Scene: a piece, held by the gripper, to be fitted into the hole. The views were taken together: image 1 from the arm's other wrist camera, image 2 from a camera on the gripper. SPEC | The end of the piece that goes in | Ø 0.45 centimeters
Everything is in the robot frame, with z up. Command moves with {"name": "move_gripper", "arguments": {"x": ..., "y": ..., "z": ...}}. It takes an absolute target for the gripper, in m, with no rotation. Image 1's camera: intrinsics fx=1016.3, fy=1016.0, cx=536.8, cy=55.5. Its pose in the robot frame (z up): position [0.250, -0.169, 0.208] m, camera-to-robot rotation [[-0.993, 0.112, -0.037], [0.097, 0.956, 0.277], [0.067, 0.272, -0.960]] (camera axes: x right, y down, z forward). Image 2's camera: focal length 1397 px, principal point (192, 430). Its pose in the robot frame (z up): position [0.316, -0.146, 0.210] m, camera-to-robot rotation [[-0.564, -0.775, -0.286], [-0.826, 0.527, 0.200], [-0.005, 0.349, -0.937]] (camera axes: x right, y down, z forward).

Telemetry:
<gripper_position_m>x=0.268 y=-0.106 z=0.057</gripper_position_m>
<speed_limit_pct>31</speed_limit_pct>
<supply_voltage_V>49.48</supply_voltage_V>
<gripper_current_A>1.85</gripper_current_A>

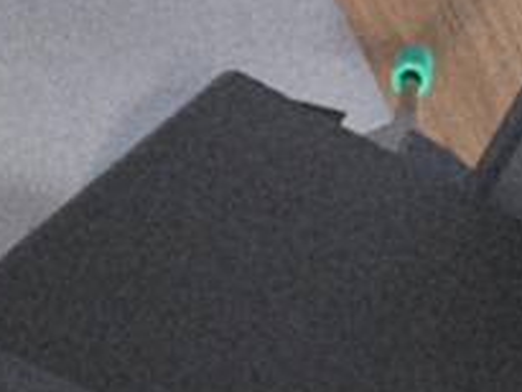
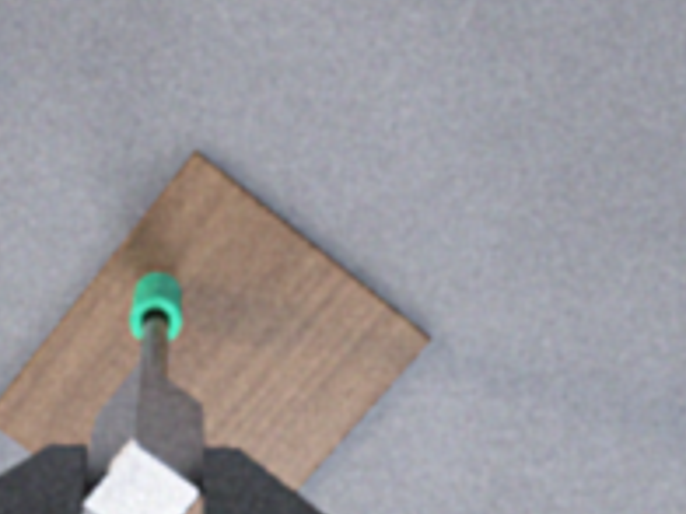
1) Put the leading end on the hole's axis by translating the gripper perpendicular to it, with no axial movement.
{"name": "move_gripper", "arguments": {"x": 0.268, "y": -0.106, "z": 0.057}}
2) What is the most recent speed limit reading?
31%
